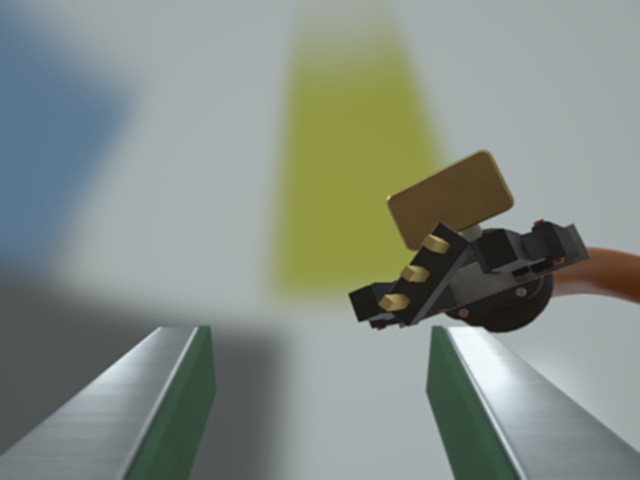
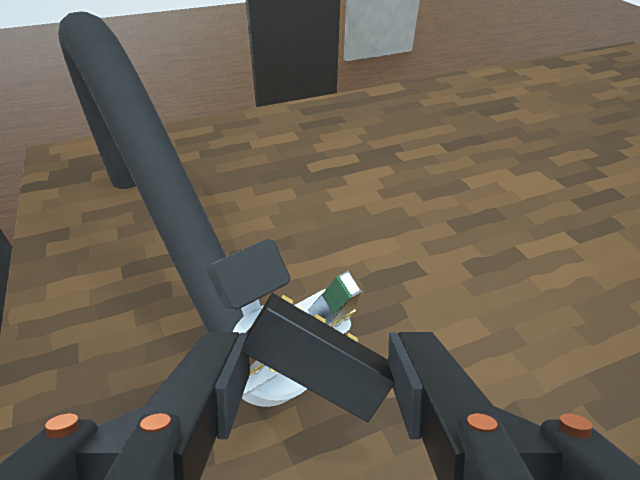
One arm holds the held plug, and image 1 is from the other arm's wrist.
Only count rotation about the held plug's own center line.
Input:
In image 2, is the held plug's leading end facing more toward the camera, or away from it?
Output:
away
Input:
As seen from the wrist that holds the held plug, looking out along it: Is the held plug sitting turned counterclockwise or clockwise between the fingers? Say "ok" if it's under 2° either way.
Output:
clockwise
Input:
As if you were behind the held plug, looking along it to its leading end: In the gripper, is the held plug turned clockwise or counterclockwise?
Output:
clockwise
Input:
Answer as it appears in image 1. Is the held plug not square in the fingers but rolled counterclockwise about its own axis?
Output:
yes
